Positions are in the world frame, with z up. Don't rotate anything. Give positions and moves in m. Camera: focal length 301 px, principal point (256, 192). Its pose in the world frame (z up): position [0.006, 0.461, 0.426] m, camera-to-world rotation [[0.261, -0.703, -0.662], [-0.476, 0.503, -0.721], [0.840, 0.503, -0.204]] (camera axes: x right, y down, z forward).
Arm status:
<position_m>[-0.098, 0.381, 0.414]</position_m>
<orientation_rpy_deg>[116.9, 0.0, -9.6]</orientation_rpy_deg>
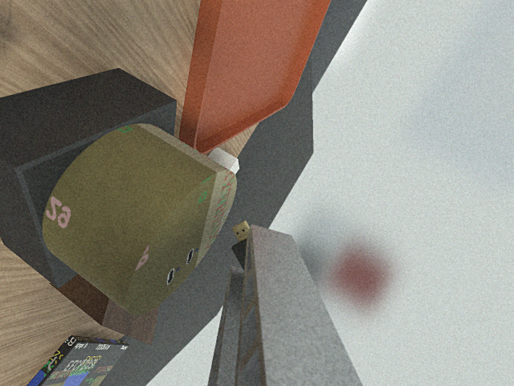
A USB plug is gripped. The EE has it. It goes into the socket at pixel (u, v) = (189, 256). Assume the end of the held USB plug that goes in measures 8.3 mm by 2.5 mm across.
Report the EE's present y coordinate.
0.381

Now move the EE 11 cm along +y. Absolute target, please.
[-0.098, 0.491, 0.414]
